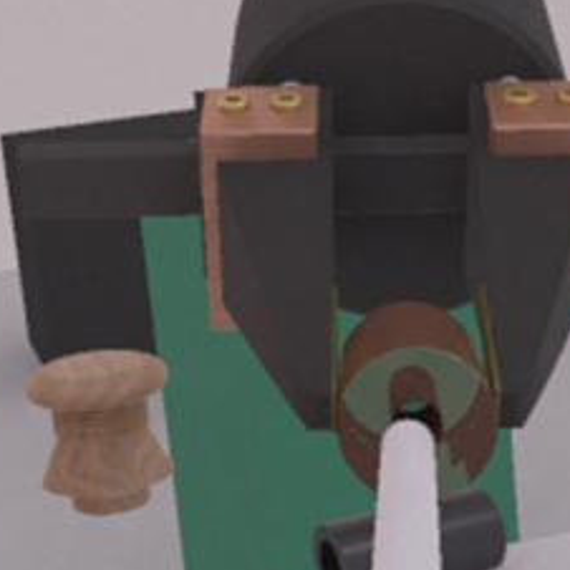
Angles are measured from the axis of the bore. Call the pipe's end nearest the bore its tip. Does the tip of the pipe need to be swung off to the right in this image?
No.
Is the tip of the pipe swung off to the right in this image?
Yes.
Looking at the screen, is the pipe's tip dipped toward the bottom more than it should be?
Yes
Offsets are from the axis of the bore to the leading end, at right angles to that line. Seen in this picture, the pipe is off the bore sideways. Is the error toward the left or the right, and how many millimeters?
Toward the left, 1.5 mm
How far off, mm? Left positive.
1.5 mm
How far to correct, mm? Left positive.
-1.5 mm
